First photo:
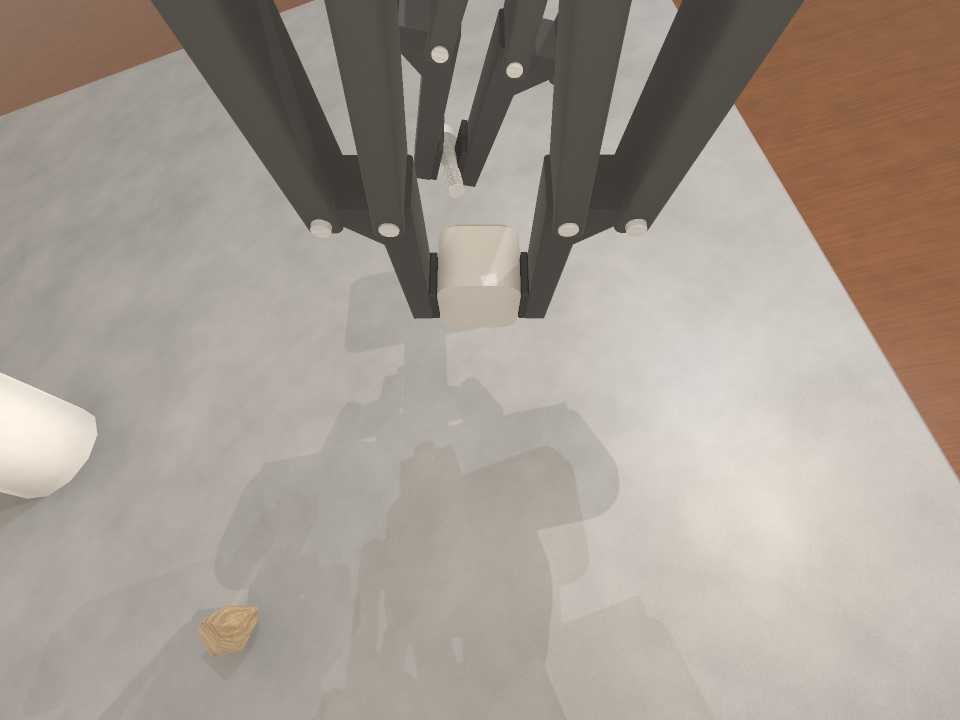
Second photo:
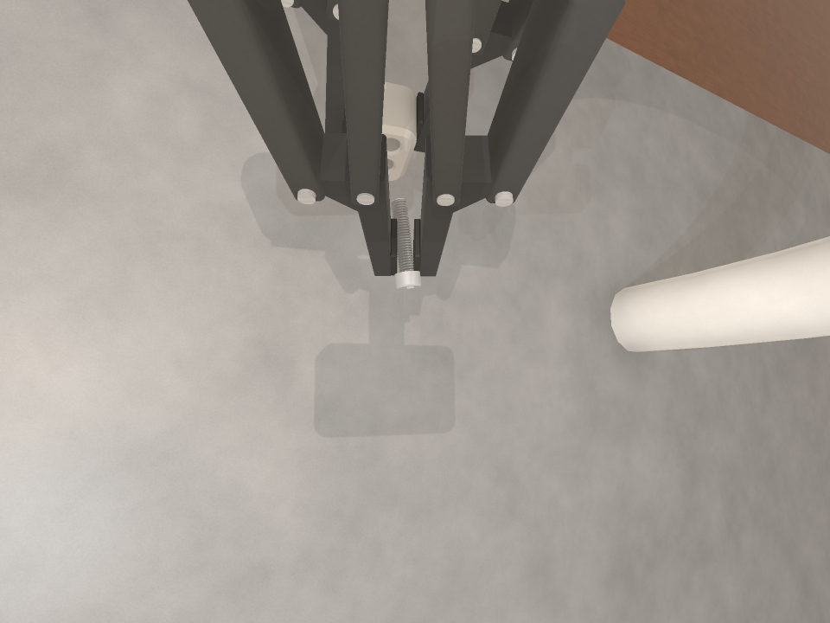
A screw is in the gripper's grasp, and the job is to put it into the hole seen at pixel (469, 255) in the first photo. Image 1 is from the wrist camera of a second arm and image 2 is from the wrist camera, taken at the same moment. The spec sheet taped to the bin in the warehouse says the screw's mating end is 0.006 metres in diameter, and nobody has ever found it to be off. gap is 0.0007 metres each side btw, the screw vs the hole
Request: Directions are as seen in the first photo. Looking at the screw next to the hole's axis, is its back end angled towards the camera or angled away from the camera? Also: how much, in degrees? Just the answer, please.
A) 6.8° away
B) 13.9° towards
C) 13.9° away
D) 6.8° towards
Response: C

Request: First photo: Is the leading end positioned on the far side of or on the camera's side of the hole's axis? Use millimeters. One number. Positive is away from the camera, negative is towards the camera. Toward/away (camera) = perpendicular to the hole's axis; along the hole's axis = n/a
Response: -7.1

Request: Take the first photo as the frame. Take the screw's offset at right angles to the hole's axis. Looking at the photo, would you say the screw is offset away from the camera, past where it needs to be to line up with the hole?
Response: No

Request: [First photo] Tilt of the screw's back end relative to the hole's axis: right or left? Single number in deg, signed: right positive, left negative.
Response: -9.8

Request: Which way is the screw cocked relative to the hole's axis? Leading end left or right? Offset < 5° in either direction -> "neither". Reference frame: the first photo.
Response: right

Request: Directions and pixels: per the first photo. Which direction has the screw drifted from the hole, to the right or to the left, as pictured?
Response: It has drifted to the left.

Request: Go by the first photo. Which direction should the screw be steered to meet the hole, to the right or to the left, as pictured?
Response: It should be steered to the right.
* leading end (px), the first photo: [456, 191]
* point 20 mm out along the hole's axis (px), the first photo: [470, 205]
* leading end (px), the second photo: [398, 200]
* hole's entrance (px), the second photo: [384, 166]
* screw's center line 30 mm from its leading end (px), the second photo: [408, 280]
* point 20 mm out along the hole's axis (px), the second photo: [383, 209]
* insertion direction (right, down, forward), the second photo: [0.00, -0.94, 0.35]
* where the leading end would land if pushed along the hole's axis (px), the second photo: [399, 156]
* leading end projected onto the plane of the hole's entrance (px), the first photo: [455, 243]
